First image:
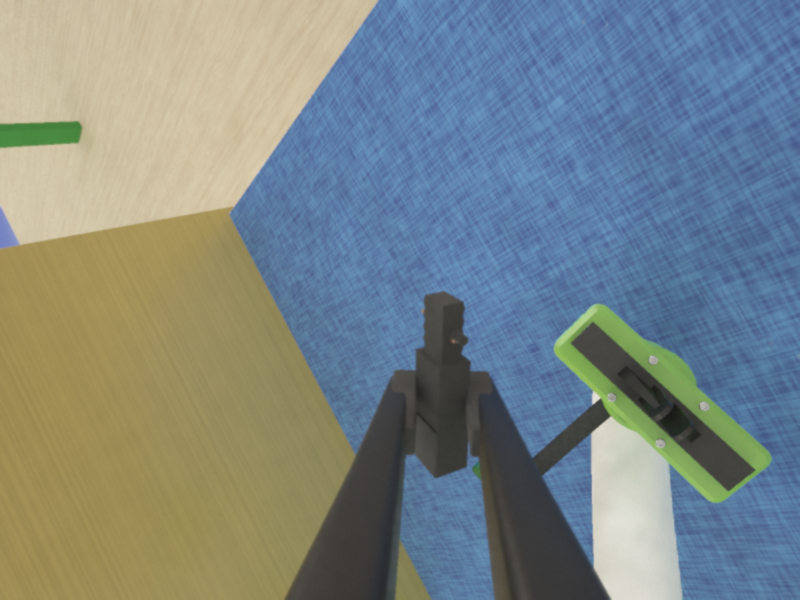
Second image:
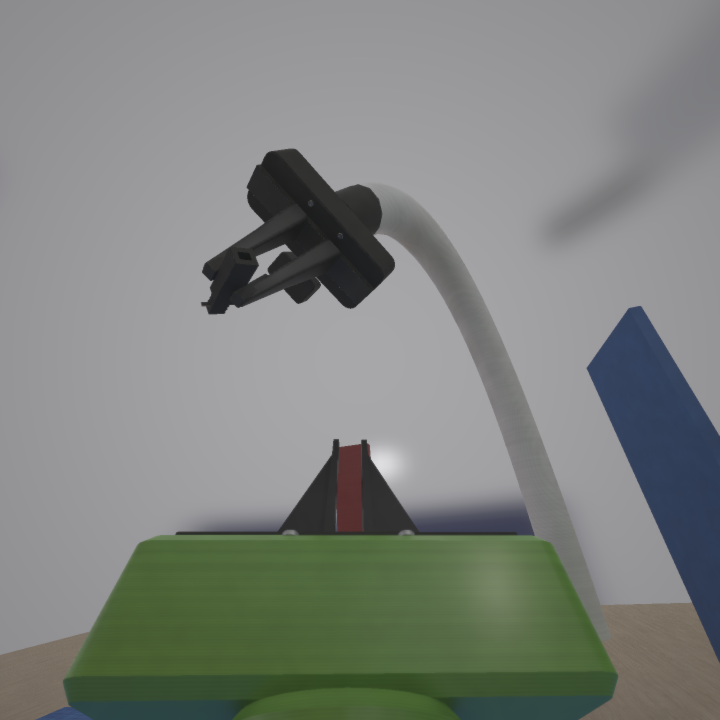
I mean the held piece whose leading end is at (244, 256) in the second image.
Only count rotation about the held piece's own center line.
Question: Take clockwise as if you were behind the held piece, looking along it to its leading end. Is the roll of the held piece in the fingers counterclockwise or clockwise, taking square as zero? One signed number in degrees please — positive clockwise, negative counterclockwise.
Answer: -30
